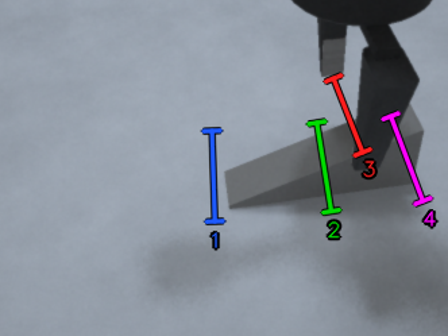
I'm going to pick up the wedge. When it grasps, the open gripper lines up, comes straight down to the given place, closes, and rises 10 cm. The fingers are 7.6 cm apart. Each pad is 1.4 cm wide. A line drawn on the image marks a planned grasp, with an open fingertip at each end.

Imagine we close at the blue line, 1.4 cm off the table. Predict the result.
The fingers miss it, and close on air.
